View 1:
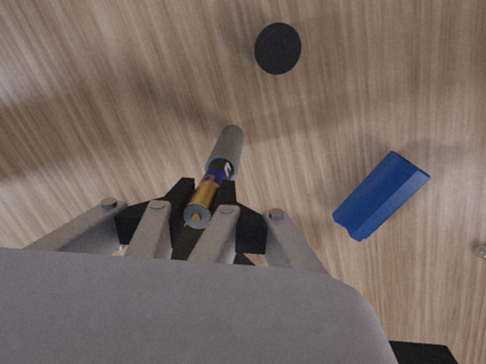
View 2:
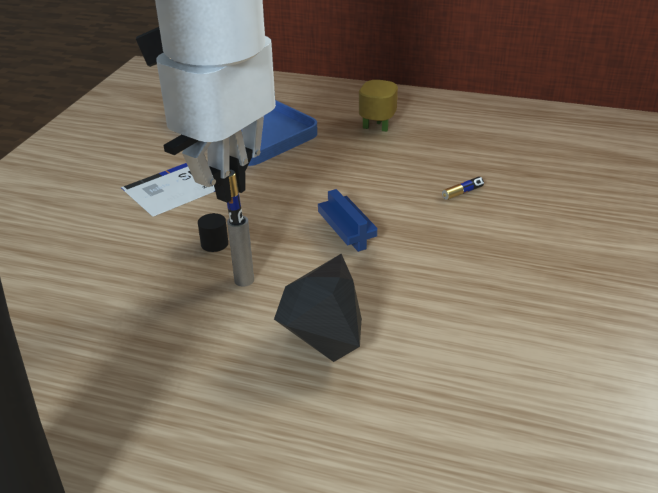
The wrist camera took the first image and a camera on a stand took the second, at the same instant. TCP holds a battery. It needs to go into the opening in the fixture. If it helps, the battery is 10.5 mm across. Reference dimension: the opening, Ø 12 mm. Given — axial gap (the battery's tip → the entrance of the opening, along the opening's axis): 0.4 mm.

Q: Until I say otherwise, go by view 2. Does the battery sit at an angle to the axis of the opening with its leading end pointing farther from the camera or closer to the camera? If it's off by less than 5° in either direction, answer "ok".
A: ok

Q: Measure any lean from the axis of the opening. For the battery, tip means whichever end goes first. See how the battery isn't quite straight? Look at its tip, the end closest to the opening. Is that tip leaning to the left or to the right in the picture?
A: Right

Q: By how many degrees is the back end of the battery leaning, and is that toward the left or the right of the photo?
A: 3°, toward the left.
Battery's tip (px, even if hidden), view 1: [220, 168]
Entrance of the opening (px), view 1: [221, 170]
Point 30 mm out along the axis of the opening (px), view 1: [210, 200]
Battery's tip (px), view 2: [236, 220]
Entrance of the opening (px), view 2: [237, 220]
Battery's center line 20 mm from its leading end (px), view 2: [232, 199]
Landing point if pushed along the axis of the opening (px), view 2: [236, 220]
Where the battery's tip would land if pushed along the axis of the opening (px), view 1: [220, 168]

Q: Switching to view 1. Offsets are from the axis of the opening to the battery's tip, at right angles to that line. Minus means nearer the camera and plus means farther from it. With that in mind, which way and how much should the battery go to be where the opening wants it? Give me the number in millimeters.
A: +0.9 mm

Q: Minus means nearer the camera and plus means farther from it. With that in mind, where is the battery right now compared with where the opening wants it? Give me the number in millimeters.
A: -0.9 mm

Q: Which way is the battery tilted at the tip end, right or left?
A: Right

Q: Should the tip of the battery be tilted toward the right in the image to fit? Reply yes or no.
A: no
